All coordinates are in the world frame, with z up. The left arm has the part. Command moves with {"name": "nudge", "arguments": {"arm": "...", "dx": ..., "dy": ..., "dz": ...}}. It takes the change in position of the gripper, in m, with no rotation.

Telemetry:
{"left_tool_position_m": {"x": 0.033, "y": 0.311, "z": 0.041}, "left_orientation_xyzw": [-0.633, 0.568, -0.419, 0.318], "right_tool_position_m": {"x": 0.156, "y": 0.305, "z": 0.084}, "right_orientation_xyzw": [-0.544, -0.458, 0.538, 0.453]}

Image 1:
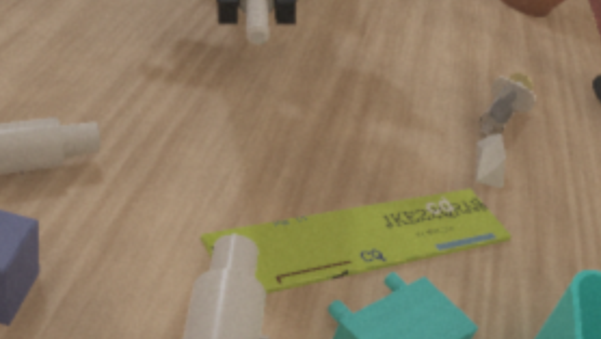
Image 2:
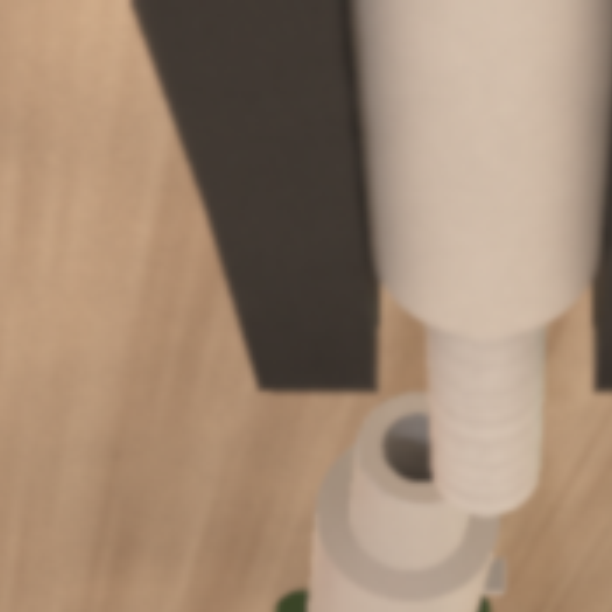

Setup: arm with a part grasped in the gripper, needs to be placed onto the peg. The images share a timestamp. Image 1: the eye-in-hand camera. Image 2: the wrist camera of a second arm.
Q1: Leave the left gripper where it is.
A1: {"name": "nudge", "arguments": {"arm": "left", "dx": 0.000, "dy": 0.000, "dz": 0.000}}
